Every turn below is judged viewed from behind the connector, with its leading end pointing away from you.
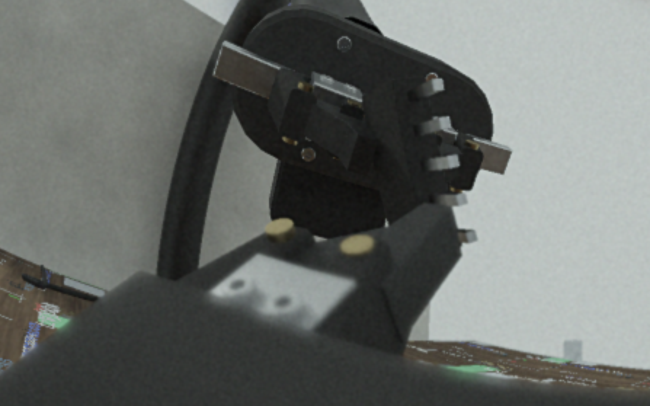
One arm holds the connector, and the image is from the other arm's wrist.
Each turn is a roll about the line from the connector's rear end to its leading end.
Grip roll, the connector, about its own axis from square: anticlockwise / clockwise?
Clockwise
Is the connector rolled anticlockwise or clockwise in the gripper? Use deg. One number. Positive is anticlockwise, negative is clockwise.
-25.1
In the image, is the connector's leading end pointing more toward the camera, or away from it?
Toward
